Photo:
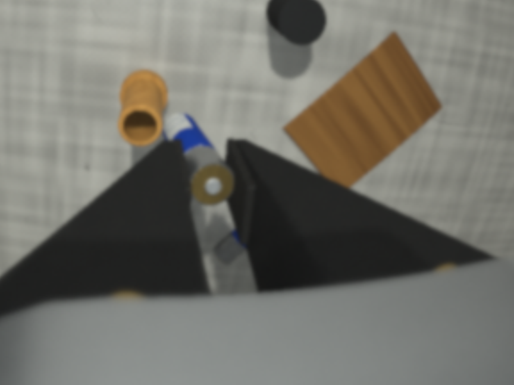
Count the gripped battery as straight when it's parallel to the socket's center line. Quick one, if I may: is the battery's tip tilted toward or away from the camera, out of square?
Away
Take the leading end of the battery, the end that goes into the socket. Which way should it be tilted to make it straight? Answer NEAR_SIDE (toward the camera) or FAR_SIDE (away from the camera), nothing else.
NEAR_SIDE
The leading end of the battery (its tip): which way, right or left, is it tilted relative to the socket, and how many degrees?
Left, 8°
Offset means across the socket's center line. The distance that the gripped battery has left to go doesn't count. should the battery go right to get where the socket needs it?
no
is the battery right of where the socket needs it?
yes
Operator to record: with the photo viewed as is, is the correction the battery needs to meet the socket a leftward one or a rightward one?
Leftward
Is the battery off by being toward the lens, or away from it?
Toward the lens, 2.1 mm.
